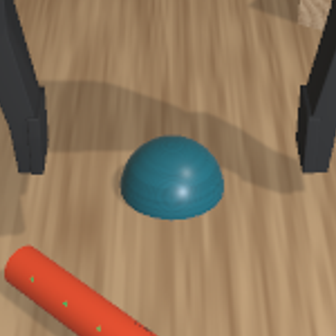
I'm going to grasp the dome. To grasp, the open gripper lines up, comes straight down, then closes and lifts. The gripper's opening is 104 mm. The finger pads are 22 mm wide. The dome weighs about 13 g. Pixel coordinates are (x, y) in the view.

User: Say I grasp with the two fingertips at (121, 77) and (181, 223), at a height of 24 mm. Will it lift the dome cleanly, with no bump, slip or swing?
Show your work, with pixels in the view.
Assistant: Way in: clear.
Between the pads: nothing. They close 2 mm short of it.
Answer: No
